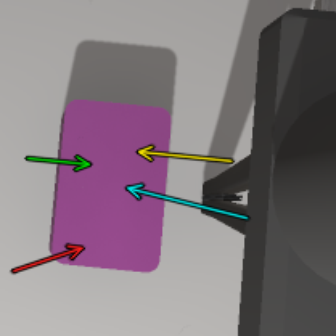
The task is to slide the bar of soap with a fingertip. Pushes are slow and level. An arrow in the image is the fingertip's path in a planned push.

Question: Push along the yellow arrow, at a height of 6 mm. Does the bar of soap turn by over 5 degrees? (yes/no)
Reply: yes
